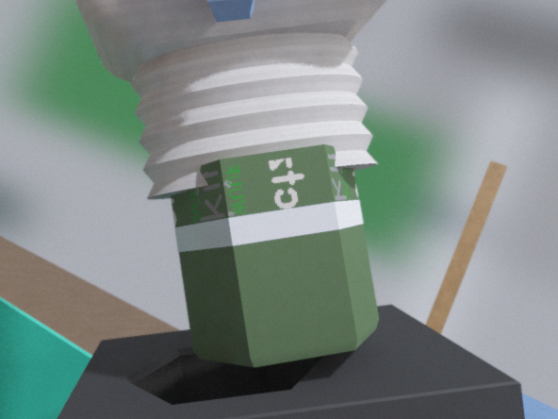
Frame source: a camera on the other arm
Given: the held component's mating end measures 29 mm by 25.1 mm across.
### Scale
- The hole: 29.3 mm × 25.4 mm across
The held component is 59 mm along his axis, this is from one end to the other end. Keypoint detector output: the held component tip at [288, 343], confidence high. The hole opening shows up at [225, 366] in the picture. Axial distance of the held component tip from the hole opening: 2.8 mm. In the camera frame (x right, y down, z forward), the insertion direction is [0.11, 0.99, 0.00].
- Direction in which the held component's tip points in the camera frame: [0.15, 0.98, -0.09]
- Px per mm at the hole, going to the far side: 2.0
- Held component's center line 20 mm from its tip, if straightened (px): [273, 212]
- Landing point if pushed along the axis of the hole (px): [290, 361]
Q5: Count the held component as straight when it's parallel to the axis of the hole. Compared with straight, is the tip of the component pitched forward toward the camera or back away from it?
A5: The tip is pitched forward toward the camera.
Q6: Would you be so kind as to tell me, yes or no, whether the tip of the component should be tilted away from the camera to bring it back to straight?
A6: Yes
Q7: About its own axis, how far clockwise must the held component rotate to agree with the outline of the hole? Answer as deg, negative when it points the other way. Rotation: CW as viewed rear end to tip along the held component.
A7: 2
